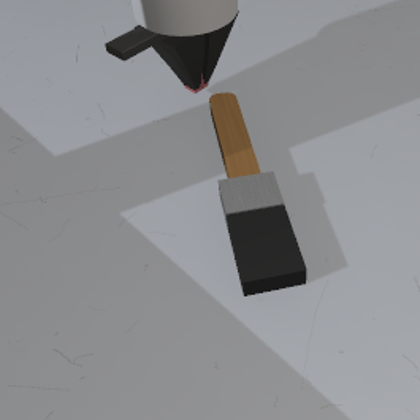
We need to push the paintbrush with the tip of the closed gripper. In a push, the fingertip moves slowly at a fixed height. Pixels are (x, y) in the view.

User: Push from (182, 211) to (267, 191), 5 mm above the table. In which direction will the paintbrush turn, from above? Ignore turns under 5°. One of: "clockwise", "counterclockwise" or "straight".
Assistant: counterclockwise
